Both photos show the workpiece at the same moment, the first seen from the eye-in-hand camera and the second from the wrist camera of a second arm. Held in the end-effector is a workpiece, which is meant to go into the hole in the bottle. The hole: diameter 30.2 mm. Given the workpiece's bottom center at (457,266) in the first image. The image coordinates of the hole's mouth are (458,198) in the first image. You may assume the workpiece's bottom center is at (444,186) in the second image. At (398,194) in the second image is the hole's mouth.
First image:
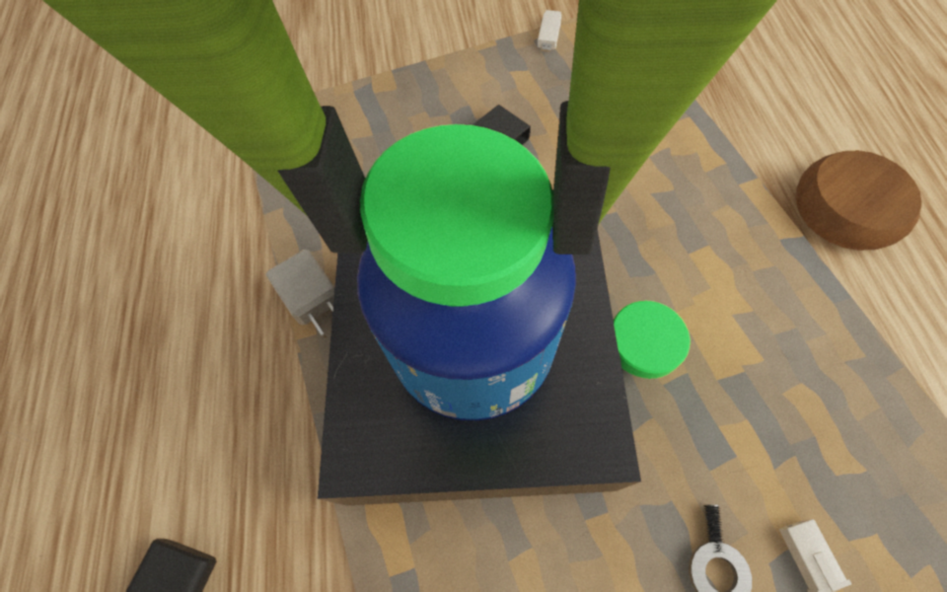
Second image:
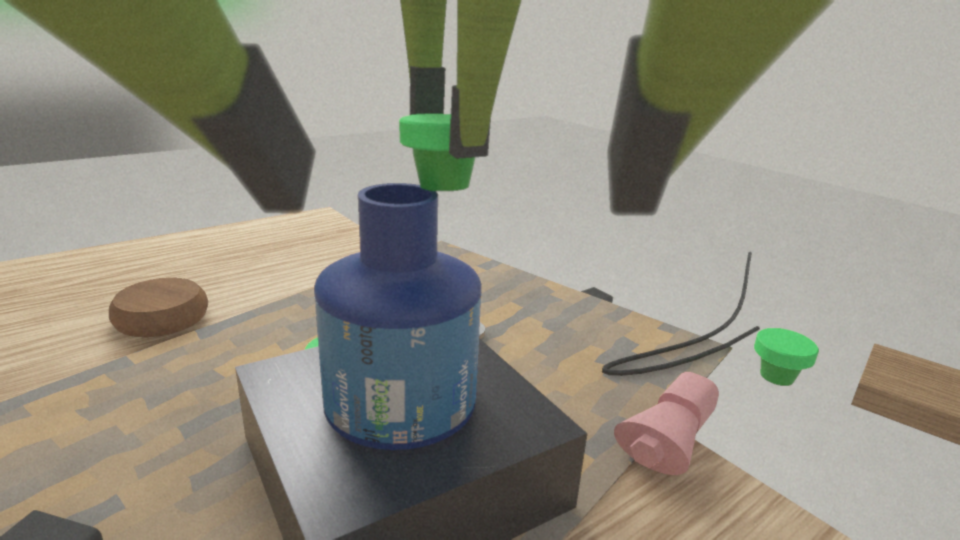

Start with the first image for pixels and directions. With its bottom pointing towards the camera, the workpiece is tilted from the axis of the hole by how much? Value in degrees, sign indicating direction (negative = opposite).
-0.9

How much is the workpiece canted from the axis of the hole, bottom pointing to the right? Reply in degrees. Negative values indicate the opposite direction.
-3.9

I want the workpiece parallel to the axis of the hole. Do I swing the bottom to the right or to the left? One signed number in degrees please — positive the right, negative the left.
3.9

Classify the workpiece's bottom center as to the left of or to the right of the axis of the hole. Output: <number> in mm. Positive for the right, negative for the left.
-2.4

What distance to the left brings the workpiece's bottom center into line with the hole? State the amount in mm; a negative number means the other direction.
-2.4

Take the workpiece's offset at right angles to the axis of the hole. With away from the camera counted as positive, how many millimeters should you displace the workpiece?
23.2 mm

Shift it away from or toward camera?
Away
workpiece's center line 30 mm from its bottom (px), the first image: (458,198)
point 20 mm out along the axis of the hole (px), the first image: (454,149)
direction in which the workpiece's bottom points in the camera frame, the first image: [-0.05, 0.42, 0.91]
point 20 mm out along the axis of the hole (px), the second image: (397,150)
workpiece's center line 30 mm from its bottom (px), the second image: (444,120)
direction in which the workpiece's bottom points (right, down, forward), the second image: [-0.02, 0.94, 0.35]
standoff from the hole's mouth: 1.4 mm
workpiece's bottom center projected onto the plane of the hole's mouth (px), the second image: (444,188)
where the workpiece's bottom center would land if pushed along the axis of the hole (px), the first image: (458,269)

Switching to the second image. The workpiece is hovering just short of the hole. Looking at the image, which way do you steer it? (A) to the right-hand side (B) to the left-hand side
B

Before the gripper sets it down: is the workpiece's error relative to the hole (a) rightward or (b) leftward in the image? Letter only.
a
